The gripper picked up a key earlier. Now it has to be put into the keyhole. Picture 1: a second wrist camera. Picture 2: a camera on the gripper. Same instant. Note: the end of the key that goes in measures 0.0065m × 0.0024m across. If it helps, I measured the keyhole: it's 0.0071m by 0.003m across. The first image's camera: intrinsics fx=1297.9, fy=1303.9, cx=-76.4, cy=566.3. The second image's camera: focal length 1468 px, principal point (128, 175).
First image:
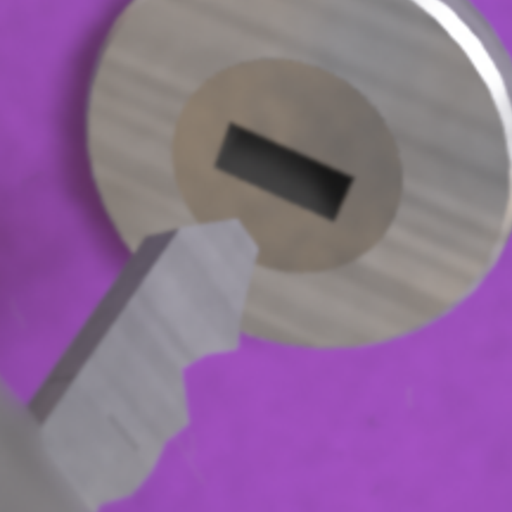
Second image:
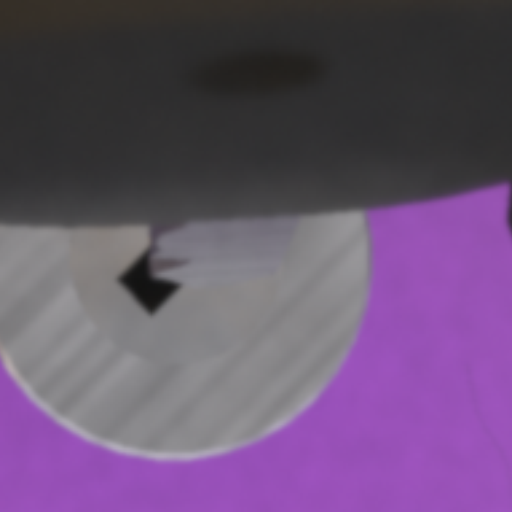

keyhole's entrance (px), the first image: (282, 171)
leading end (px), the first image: (229, 237)
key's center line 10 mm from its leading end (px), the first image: (127, 388)
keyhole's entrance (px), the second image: (177, 254)
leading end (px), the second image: (209, 264)
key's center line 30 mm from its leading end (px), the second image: (237, 98)
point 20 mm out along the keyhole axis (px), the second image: (241, 255)
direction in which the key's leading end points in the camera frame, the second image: [0.02, 0.24, 0.97]
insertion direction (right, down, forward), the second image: [-0.11, 0.05, 0.99]
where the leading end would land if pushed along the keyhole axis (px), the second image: (188, 263)
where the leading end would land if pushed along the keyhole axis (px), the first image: (284, 157)
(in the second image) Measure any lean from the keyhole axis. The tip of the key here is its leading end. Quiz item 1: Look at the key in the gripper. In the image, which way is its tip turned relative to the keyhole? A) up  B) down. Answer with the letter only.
B
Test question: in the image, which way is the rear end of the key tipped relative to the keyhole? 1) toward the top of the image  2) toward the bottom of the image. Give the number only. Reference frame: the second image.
1
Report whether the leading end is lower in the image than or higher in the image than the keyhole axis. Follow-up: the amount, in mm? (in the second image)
0 mm
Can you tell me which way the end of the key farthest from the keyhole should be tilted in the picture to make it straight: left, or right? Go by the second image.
Right
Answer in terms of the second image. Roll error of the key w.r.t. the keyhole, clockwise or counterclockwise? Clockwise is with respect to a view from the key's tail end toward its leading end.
clockwise
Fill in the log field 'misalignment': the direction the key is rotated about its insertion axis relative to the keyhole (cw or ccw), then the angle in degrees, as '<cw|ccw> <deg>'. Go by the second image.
cw 41
